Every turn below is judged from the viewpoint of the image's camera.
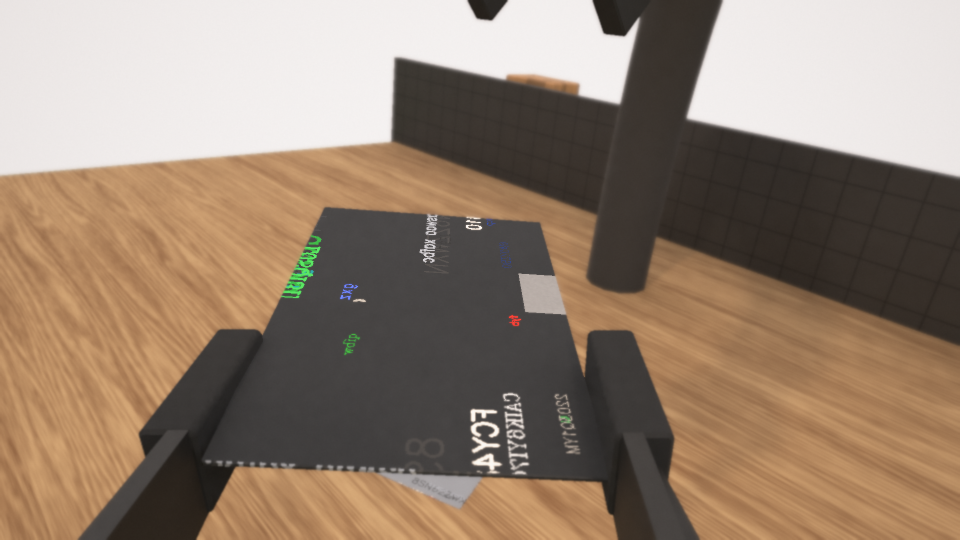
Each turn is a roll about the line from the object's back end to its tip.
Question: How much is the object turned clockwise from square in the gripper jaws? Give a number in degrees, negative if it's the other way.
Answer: 5.6

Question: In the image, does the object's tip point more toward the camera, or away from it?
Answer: Away
